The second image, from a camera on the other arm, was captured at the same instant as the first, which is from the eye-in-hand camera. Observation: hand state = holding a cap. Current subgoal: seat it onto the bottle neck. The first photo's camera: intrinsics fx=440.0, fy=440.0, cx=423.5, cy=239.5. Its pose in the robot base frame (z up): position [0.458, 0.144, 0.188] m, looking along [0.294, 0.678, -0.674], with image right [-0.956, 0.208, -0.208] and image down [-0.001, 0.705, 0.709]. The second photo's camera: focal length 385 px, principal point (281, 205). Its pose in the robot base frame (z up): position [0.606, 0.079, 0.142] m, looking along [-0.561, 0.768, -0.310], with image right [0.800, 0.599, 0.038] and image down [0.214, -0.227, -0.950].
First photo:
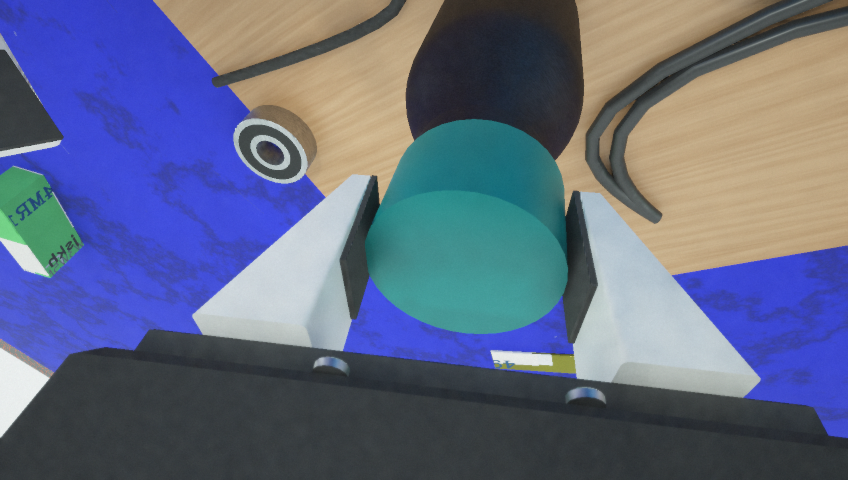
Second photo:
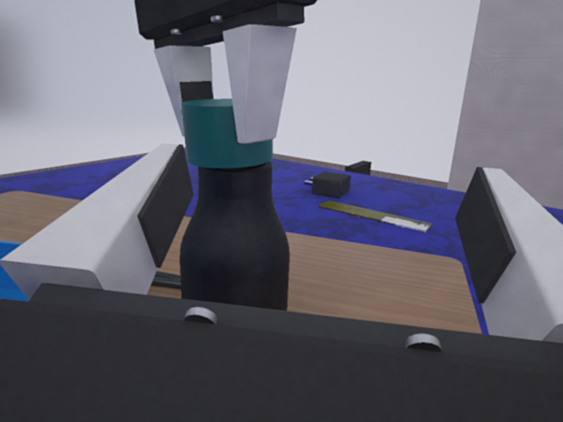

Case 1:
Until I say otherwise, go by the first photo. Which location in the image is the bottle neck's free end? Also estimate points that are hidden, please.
(471, 196)
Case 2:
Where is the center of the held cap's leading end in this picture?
(476, 195)
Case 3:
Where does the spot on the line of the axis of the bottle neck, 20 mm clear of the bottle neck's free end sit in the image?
(459, 253)
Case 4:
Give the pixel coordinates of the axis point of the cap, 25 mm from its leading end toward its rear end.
(462, 268)
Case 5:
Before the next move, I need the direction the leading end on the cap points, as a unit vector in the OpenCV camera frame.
[0.20, -0.67, 0.71]
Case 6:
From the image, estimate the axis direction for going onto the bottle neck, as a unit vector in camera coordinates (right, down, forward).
[0.21, -0.71, 0.67]
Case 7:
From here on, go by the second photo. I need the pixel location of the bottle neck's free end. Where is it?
(235, 162)
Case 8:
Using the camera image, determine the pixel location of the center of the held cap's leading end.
(230, 158)
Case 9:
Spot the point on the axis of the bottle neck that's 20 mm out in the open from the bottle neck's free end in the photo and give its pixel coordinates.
(235, 120)
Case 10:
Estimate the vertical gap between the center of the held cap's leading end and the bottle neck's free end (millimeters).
2.0 mm
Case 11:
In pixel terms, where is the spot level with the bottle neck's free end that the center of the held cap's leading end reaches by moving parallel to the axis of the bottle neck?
(230, 162)
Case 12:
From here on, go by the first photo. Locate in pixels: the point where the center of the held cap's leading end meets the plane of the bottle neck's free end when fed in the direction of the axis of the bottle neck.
(477, 190)
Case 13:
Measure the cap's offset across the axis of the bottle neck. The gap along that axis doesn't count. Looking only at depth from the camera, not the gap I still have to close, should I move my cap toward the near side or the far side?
Toward the far side.
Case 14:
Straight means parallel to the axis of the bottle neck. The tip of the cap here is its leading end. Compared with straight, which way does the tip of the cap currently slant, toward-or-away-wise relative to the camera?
Away from the camera
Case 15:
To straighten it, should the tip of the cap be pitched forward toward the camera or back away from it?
The tip should be pitched forward toward the camera.
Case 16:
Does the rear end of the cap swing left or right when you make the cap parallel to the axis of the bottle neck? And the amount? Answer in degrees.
0°
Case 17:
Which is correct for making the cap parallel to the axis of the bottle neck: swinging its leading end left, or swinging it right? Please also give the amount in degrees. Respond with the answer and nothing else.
0°
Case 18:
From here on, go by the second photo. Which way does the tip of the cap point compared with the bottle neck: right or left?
Right
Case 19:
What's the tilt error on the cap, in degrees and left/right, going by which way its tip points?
3° right
